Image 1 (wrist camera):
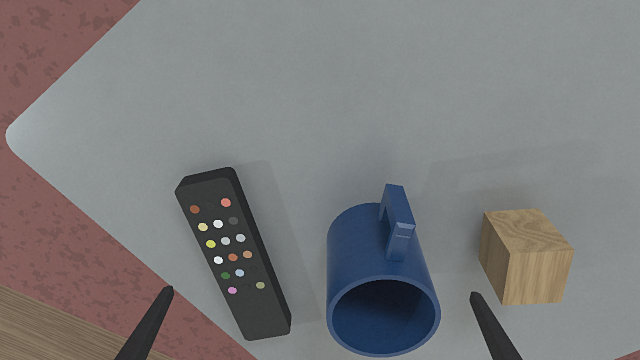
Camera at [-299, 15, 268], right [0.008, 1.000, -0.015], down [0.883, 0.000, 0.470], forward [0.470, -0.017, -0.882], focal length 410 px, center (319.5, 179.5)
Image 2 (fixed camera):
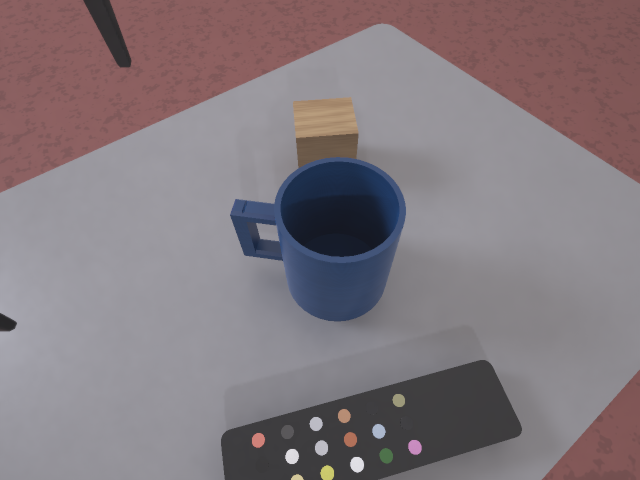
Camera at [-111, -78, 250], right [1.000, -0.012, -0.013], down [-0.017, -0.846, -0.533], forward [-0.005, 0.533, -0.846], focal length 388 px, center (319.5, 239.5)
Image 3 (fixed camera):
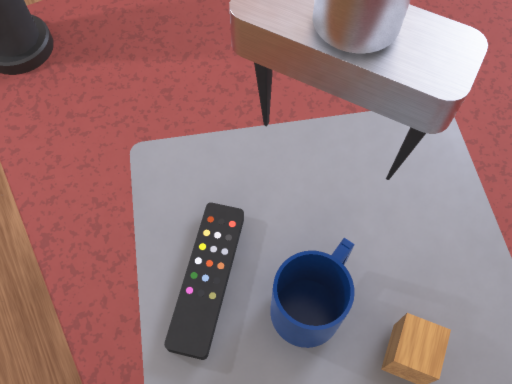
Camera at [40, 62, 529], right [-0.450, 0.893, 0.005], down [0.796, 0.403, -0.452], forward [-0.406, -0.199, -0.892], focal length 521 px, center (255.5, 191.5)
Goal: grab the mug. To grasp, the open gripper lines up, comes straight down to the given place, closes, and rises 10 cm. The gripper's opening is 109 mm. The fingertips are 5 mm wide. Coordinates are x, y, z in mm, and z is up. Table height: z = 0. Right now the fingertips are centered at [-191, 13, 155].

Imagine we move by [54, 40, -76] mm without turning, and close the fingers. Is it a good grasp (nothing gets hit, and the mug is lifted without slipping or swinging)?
No.
